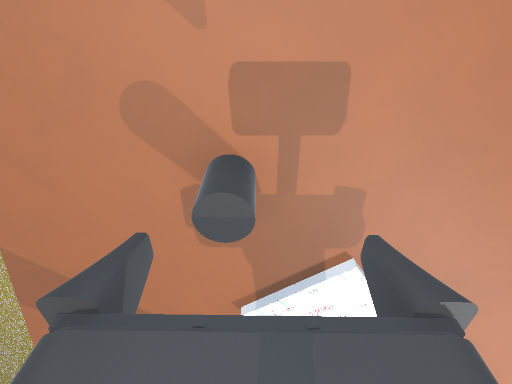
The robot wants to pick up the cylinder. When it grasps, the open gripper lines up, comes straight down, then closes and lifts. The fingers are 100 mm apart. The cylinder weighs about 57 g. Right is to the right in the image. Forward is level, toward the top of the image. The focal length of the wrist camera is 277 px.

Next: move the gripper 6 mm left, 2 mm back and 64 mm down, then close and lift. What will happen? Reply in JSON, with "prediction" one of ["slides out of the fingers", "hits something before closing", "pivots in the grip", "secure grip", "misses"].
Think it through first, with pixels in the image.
Open fingertips: (173, 179) and (322, 181)
Their height above the table: 26 mm
Way in: clear.
The fingers overlap it by 26 mm from their tips.
Width at the pads: 38 mm
Once gripped, the pads press on it about 5° from head-on.
Weight: about 57 g
Center of mass: (227, 196), 14 mm horizontally from the middle of where it's gripped
The pads can hold that.
Answer: {"prediction": "secure grip"}
